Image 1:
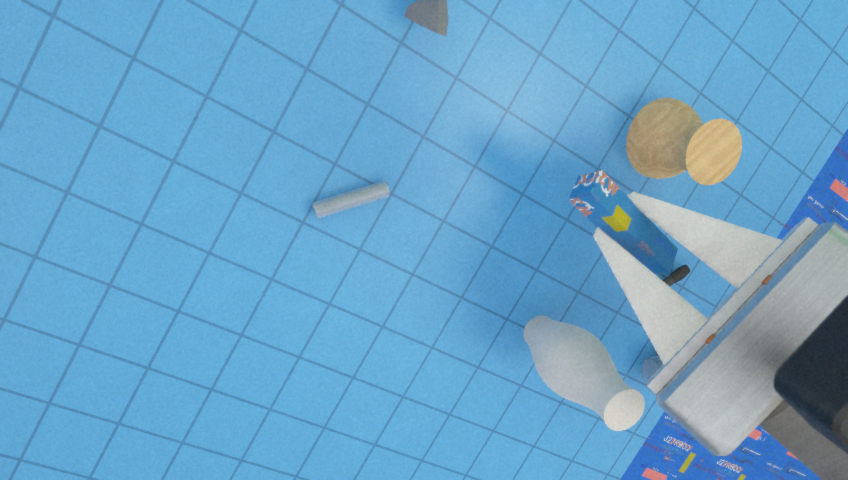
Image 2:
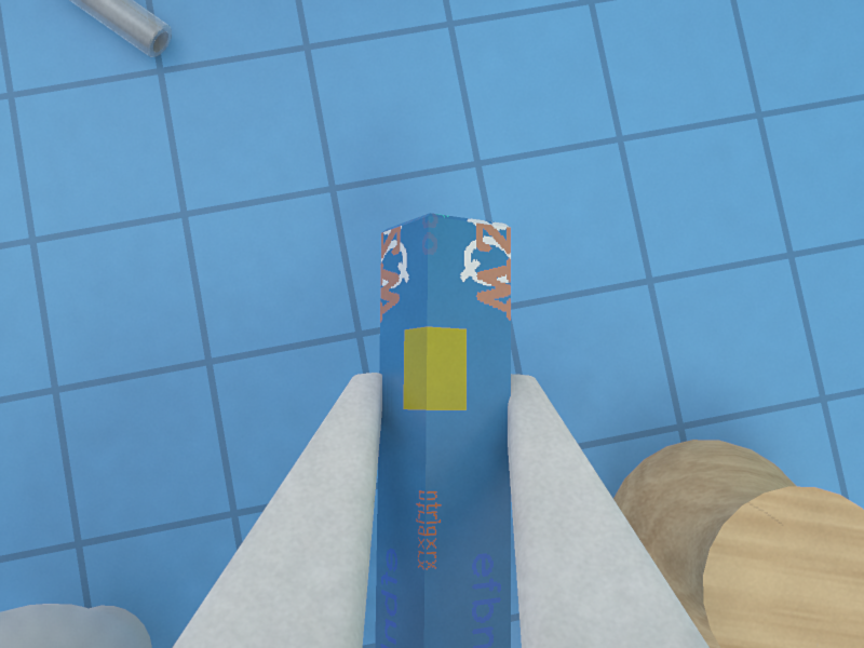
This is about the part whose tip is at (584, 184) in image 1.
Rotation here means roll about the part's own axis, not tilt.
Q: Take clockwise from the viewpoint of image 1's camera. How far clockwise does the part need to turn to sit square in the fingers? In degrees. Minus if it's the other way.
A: +32
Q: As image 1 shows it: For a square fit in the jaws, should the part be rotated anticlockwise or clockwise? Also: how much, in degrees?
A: 32 deg clockwise
